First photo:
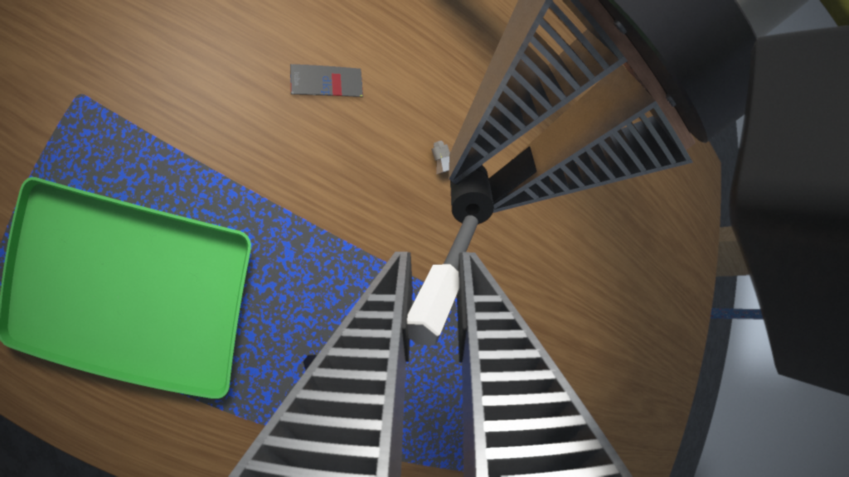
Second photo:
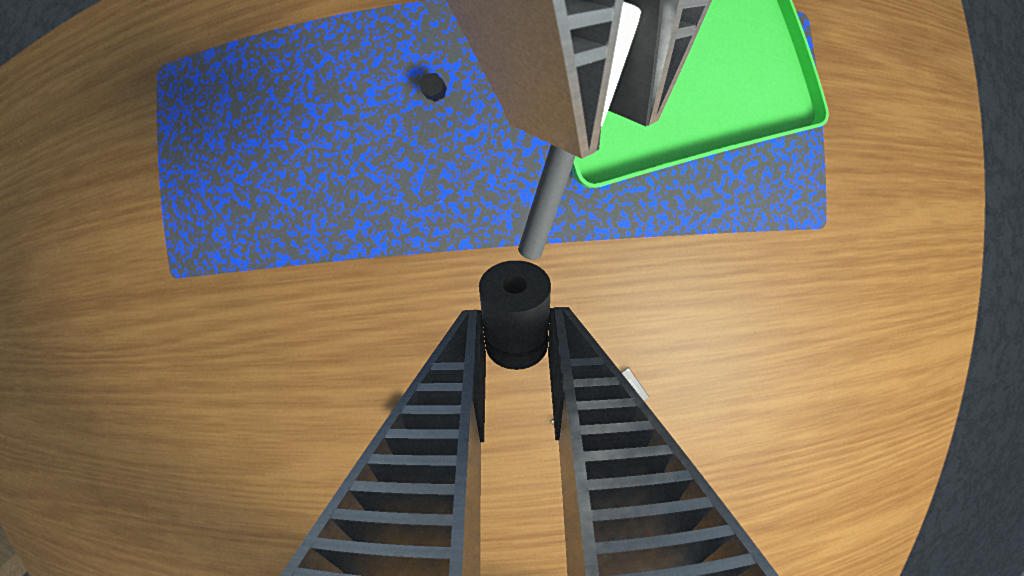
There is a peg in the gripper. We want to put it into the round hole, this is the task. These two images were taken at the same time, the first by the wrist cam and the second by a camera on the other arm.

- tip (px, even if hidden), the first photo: (471, 220)
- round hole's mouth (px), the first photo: (472, 209)
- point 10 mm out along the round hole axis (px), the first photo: (474, 226)
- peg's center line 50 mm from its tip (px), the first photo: (424, 326)
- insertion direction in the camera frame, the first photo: [0.02, -0.68, 0.73]
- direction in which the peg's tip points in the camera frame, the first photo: [0.34, -0.60, 0.73]
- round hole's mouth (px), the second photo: (514, 284)
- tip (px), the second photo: (529, 254)
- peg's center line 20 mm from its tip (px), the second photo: (557, 167)
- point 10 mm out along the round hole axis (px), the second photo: (513, 251)
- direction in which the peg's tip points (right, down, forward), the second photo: [-0.25, 0.78, 0.57]
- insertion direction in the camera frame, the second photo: [0.03, 0.69, 0.72]
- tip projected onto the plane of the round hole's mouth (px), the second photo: (529, 289)
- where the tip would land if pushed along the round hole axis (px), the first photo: (469, 202)

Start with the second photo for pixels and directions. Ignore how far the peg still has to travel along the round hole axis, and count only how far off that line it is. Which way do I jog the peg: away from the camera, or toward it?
away

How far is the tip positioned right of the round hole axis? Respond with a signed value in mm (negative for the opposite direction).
3

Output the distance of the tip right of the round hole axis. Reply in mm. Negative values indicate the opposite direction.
3

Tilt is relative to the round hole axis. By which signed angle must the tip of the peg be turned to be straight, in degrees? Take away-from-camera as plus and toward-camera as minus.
+9.8°

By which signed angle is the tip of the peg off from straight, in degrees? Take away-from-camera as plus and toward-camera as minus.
-9.8°

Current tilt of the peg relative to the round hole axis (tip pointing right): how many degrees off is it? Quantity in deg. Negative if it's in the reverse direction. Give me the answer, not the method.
-16.0

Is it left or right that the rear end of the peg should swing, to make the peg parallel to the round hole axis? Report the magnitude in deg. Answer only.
left, 16.0 deg
